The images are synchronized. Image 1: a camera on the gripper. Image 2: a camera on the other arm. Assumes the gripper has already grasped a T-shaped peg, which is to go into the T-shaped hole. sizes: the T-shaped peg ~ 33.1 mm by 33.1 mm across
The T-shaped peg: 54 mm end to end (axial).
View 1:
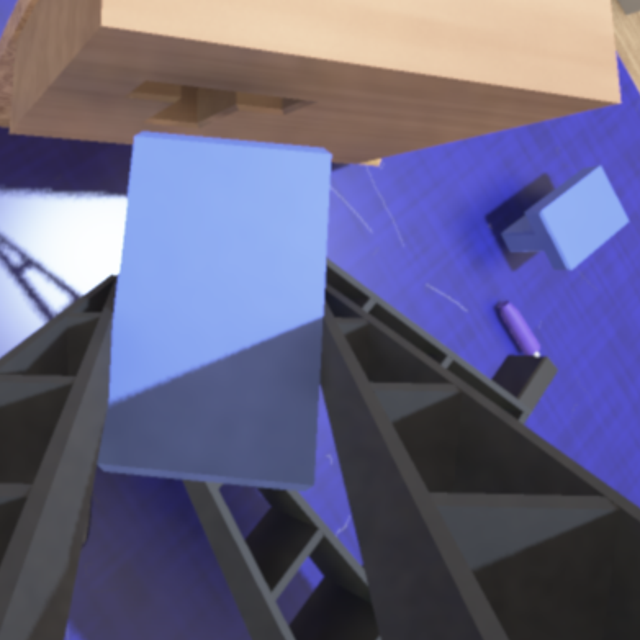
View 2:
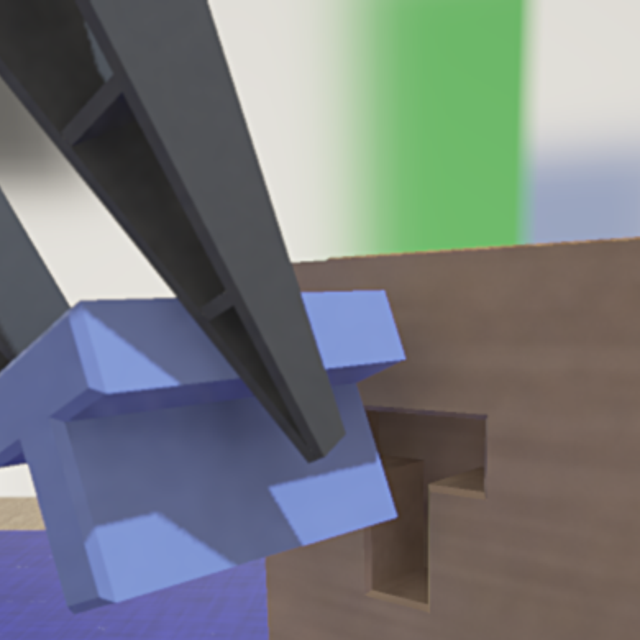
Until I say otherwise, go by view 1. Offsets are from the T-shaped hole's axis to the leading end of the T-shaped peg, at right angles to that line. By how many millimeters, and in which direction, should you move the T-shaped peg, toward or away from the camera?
15.4 mm away from the camera

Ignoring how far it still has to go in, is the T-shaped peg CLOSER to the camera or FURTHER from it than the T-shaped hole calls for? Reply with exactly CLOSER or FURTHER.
CLOSER

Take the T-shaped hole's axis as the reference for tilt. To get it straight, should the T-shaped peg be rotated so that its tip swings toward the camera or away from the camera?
Toward the camera

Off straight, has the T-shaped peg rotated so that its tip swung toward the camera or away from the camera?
Away from the camera

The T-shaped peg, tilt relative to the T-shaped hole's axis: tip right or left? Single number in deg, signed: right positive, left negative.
4

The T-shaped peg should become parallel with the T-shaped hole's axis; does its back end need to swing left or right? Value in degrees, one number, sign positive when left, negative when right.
-4

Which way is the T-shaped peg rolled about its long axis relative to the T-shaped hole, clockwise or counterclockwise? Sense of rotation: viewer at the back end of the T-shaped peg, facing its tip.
Counterclockwise

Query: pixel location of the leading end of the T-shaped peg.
(228, 157)

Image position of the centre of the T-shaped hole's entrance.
(199, 110)

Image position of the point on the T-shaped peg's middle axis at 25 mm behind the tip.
(217, 291)

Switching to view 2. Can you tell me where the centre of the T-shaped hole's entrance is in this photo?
(395, 508)

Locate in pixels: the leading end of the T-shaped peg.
(347, 426)

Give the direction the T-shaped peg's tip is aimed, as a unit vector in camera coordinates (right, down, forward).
[0.73, -0.18, 0.67]

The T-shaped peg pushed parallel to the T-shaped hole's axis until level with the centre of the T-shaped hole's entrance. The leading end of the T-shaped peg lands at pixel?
(392, 416)

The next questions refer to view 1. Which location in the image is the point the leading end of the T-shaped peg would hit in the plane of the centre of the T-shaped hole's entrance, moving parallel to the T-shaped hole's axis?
(229, 93)

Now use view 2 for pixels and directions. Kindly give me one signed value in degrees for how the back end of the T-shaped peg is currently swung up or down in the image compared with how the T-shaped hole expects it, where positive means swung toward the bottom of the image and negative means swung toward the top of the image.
-2°

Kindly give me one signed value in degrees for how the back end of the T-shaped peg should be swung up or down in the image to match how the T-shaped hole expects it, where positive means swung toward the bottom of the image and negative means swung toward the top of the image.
+2°

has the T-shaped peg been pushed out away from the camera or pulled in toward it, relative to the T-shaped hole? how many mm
pulled in toward the camera, 4.9 mm

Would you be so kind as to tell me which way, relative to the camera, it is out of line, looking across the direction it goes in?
Toward the camera
